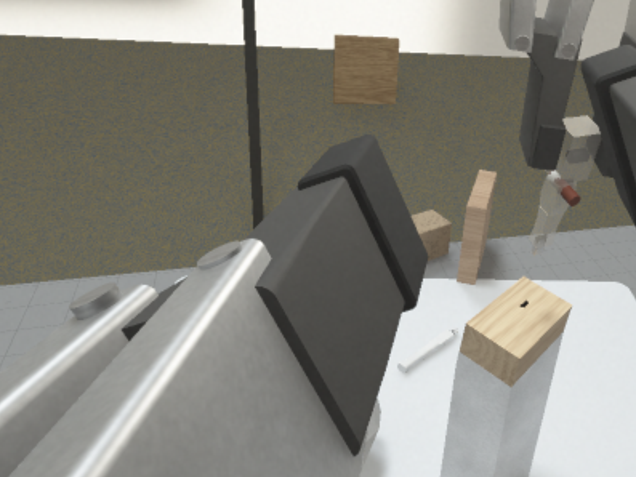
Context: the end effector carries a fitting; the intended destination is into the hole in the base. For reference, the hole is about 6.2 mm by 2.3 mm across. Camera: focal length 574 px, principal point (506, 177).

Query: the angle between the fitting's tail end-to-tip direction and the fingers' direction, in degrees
10°

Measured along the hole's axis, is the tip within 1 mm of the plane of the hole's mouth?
no

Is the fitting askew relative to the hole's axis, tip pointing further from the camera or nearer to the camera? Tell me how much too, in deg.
further, 9°

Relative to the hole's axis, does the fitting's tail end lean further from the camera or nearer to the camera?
nearer

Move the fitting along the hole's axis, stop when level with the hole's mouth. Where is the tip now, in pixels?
(522, 303)

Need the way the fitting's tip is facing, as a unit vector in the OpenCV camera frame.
[-0.21, 0.78, 0.59]

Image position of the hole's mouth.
(524, 304)

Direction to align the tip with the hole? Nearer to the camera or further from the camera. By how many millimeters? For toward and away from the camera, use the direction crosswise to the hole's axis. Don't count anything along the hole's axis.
nearer, 0.3 mm

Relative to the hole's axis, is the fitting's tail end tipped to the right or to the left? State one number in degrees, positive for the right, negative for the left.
+2

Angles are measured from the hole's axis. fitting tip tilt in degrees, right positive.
-2

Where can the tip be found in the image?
(536, 252)

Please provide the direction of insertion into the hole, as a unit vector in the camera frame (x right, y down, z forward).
[-0.21, 0.86, 0.46]

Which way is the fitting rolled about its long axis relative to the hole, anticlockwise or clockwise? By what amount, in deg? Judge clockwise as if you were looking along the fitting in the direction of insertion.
Unclear from this view: probably between 37° clockwise and 9° anticlockwise. A closer look or another angle would help.

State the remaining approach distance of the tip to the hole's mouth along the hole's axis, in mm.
28.9 mm

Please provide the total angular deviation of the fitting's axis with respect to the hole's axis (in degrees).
9°
